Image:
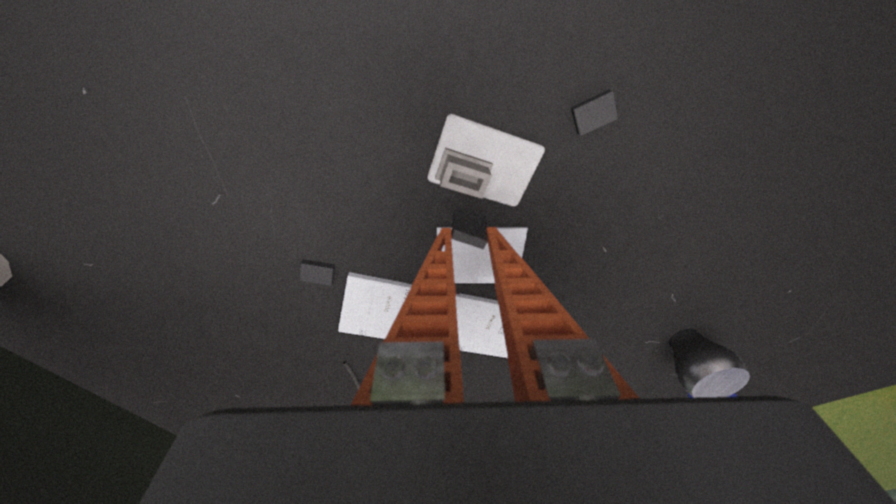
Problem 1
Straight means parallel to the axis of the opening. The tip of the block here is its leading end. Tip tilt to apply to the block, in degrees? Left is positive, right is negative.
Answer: +7°
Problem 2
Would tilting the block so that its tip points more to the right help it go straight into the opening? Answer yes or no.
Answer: no
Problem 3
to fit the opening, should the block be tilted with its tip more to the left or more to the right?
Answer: left
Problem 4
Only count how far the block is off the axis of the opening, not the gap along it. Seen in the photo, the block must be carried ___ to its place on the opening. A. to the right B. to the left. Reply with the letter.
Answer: A
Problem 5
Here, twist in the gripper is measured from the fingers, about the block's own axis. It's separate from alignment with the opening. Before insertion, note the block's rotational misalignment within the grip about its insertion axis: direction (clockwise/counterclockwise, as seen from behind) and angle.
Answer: Clockwise, 19°
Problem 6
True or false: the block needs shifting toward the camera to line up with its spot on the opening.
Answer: True
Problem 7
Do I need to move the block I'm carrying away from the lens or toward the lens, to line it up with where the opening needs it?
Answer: I need to move it toward the lens.
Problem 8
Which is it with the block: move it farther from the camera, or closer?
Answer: Move it closer to the camera, 4 mm.
